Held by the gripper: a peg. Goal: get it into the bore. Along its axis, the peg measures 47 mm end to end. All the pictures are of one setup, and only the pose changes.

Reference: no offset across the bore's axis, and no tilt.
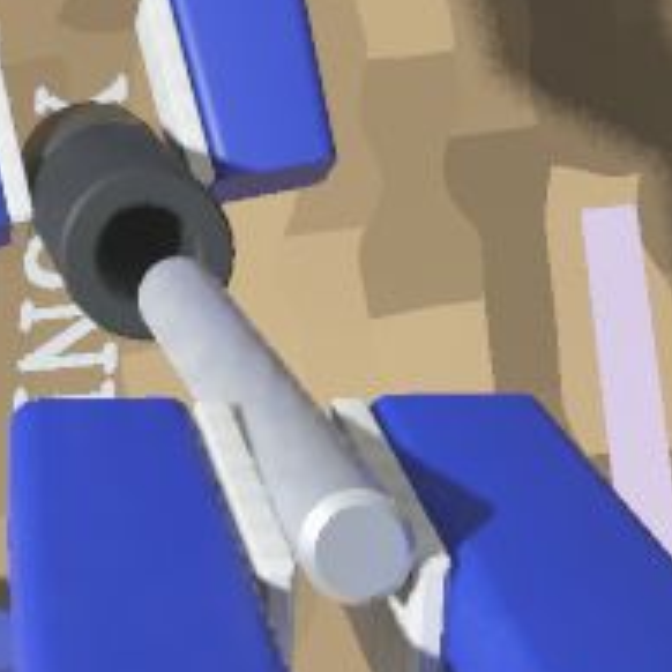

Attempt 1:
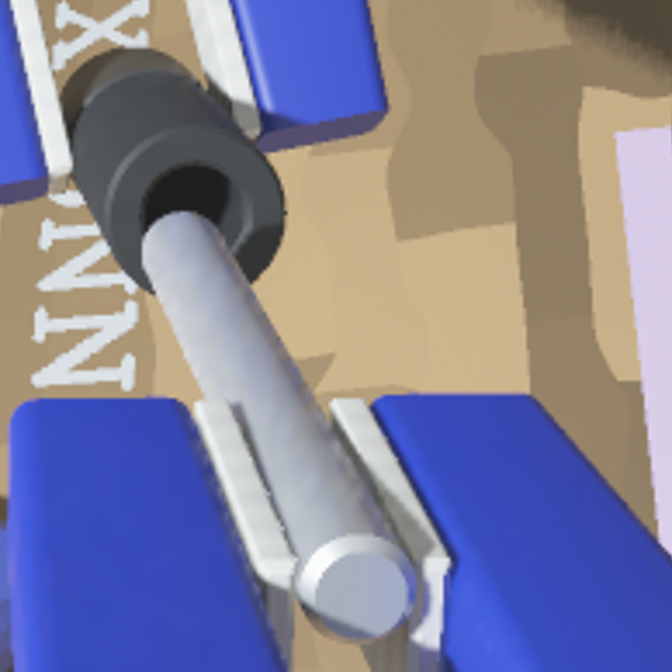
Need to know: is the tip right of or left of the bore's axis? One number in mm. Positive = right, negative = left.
-2
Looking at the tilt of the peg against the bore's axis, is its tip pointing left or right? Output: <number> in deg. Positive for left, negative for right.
0
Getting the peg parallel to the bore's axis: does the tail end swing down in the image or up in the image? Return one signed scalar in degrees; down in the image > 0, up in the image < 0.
-4
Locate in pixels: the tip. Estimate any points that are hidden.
(181,248)
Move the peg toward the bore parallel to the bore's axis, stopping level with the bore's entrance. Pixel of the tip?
(167,226)

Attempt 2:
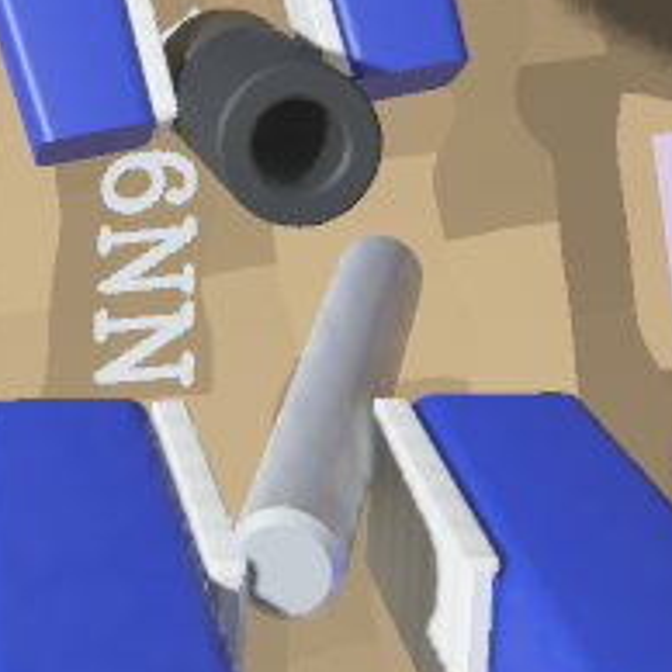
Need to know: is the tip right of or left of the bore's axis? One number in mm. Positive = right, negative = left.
0
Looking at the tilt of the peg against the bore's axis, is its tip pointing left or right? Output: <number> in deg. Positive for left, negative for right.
-20
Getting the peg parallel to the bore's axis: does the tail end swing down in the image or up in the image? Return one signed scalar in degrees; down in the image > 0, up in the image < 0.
-3
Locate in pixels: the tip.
(381,273)
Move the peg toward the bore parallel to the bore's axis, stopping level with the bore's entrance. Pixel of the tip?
(303,198)
